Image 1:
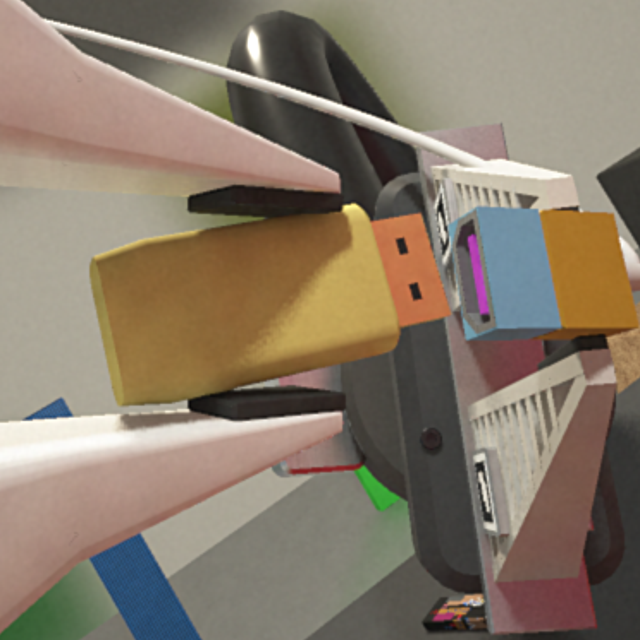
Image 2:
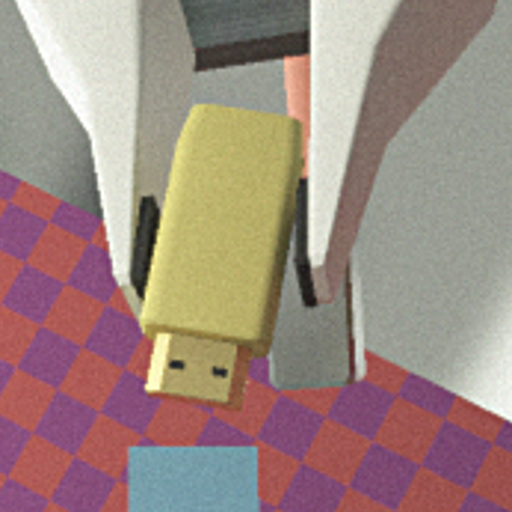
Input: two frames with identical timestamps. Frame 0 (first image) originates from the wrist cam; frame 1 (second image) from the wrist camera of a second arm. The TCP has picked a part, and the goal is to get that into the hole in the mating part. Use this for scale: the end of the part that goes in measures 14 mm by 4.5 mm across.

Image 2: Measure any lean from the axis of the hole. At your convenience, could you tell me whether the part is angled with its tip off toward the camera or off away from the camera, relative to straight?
Away
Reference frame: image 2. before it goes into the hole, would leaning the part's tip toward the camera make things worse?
no
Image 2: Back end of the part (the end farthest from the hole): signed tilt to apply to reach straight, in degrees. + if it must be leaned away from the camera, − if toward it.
3°
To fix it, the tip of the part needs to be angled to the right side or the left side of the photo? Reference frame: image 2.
It needs to be angled to the right side.
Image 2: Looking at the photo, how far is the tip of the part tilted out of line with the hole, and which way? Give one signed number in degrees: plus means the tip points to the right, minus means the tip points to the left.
-11°
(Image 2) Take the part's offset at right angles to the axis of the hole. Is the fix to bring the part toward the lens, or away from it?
Toward the lens, 3 mm.
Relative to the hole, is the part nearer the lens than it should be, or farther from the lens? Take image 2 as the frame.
Farther
